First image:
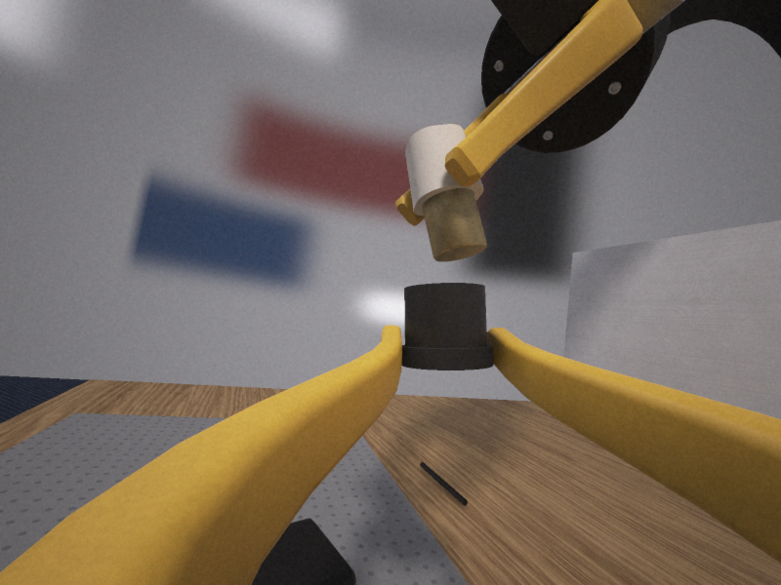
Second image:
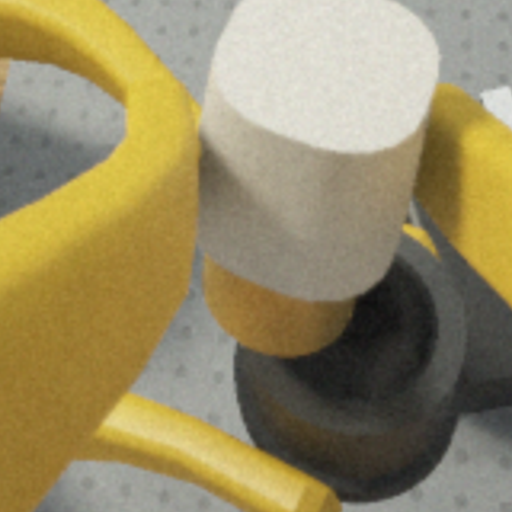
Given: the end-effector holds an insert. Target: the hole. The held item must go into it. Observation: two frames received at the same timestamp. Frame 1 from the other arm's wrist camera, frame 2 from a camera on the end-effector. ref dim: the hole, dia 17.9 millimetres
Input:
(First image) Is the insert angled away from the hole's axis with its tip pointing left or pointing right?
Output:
Right
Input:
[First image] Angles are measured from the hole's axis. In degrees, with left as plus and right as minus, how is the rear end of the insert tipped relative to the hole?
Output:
+11°
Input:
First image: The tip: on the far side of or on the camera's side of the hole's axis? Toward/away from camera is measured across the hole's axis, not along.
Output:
Camera's side
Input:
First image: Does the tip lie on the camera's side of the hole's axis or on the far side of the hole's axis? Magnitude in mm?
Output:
Camera's side, 5.8 mm
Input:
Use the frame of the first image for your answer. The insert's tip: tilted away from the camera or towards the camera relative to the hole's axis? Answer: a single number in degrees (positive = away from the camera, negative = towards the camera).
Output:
-2
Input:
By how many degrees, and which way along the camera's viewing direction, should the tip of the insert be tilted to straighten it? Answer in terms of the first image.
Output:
2° away from the camera
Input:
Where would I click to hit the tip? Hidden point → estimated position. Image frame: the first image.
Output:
[460, 253]
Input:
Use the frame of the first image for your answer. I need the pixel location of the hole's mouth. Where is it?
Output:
[443, 287]
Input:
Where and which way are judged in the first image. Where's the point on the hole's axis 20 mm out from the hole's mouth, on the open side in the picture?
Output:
[442, 226]
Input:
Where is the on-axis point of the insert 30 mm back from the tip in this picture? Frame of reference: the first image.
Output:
[438, 163]
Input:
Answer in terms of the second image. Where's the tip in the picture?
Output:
[276, 287]
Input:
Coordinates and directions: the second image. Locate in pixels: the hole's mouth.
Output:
[349, 317]
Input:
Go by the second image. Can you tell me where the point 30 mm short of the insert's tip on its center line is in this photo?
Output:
[314, 112]
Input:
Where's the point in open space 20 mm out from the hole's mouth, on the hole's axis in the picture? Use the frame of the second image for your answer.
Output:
[354, 241]
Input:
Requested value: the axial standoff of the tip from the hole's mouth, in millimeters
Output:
9.6 mm
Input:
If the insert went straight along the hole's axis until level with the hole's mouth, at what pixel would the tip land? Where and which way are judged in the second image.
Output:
[279, 320]
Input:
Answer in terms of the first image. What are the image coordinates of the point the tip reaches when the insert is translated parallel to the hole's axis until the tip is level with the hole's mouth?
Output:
[461, 285]
